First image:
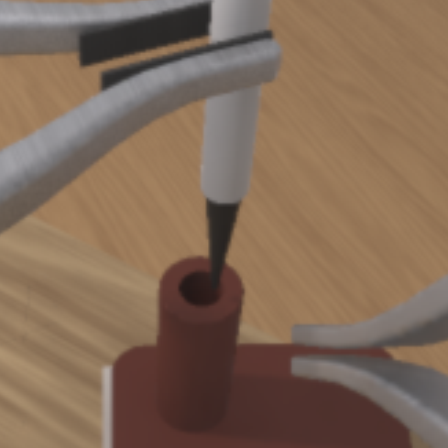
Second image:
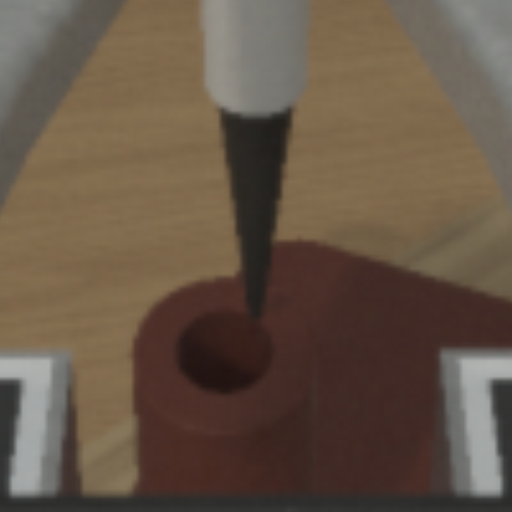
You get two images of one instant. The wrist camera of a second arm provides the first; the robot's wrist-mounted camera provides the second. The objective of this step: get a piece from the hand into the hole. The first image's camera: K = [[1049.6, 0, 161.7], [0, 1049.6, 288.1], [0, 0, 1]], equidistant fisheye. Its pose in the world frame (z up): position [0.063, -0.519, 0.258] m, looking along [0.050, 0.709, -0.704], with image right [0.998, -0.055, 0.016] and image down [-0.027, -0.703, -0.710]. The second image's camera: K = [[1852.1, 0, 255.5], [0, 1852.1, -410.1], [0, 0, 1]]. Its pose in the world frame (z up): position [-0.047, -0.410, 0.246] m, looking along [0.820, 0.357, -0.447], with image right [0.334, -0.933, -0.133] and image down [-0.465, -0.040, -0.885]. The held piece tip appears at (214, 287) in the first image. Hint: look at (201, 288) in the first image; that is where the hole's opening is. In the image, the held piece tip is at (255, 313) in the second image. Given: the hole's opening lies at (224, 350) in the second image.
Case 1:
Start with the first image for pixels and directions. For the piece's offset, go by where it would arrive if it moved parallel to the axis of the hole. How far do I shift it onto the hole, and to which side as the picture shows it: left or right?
3.2 mm to the left

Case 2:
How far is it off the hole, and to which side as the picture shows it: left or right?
3.2 mm to the right

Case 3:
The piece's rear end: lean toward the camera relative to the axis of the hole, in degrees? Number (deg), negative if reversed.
0.0

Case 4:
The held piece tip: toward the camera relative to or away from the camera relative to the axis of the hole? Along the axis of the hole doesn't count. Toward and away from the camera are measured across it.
Toward

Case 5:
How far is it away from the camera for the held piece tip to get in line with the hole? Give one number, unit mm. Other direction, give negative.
2.3
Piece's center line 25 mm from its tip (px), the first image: (221, 220)
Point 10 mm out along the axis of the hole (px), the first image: (203, 263)
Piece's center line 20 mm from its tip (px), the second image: (255, 189)
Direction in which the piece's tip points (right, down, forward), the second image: [0.00, 0.87, 0.50]
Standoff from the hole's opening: 4.1 mm
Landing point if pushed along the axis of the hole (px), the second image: (255, 337)
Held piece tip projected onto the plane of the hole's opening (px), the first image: (213, 297)

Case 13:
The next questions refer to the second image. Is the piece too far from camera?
Yes

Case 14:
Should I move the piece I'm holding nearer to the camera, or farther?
I should move it nearer.
